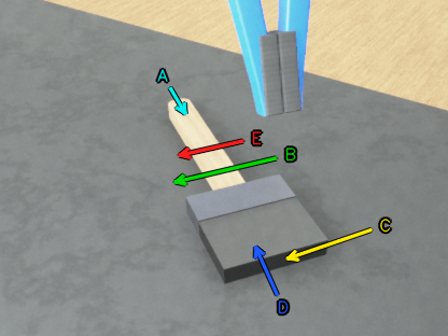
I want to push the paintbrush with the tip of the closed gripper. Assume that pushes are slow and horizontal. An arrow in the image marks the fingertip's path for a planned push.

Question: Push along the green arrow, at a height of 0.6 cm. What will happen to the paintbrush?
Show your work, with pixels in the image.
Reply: The push goes from [275, 158] to [175, 181].
In the image, it goes mostly left.
The center of mass is at [233, 193].
The push's line passes above the center of mass.
Pushing left, above the center of mass, turns it counterclockwise.
Answer: It slides, and turns counterclockwise by about 35° (seen from above).
